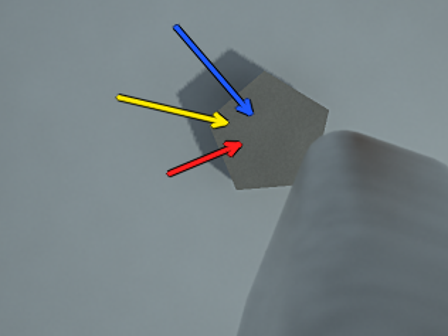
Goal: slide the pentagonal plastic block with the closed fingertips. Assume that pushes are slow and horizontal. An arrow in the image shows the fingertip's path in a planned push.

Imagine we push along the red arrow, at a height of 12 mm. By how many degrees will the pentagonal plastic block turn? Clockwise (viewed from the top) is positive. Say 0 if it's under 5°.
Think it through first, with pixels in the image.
The push goes from (169, 173) to (238, 144).
In the image, it goes mostly right.
The center of mass is at (267, 133).
The push's line passes through the center of mass.
Pushing right, through the center of mass, slides it with almost no turn.
Answer: 0
